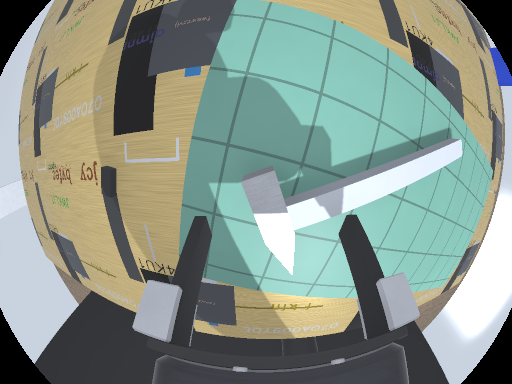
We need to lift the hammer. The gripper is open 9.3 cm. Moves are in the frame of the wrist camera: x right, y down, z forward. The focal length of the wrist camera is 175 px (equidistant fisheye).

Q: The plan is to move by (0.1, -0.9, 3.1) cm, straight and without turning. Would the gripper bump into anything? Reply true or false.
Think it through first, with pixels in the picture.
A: Path of the gripper's tip: (277, 226) to (274, 208)
Height above the table: 3.0 cm to -0.2 cm
After 1.5 cm, a finger hits the hammer at (336, 215).
Answer: true

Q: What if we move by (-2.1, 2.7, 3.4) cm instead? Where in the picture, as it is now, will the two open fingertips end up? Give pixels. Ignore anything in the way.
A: (198, 246) and (300, 248)

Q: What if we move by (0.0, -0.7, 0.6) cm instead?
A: (211, 214) and (338, 213)
